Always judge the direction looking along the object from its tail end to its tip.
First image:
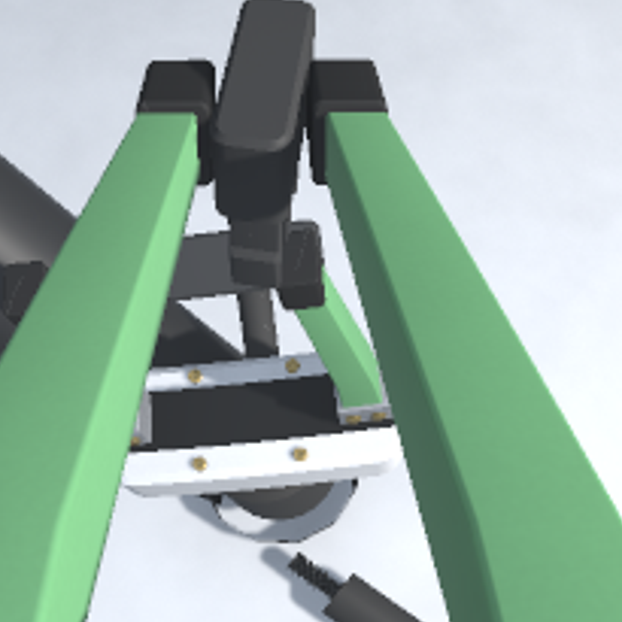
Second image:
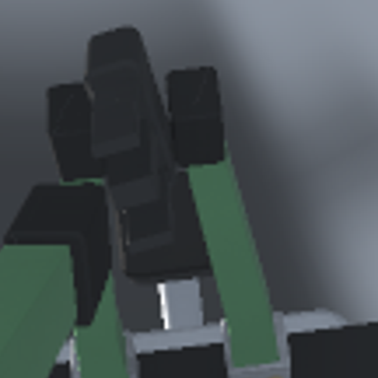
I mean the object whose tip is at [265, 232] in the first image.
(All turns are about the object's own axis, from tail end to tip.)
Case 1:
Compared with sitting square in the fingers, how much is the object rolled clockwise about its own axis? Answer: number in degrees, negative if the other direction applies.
10

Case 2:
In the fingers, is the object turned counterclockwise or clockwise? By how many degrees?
Clockwise, 10°
